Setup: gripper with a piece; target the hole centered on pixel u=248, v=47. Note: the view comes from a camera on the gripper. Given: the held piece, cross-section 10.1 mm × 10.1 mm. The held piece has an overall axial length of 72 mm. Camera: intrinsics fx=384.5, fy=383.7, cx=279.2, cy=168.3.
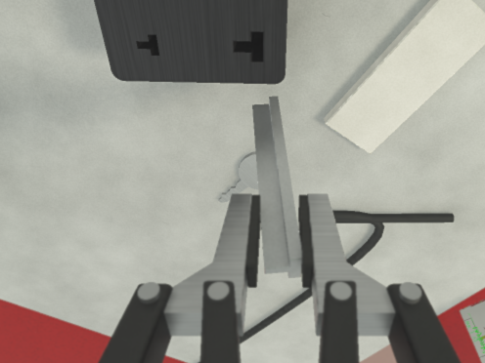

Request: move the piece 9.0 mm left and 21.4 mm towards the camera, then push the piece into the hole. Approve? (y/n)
No. Swing the piece's rear end 6.9° left and 9.5° towards the camera, pivoting on its tip. Then make that move, and guide it straight in.

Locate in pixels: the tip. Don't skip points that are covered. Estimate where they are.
(265, 106)

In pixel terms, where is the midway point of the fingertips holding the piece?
(279, 205)

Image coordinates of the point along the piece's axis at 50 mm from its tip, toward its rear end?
(276, 205)

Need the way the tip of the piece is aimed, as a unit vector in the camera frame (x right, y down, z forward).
[-0.09, -0.72, 0.69]

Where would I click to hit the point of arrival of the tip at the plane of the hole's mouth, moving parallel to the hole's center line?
(265, 102)

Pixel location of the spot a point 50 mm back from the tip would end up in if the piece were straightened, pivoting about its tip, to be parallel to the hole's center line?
(259, 184)

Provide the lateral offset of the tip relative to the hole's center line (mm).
23.2 mm
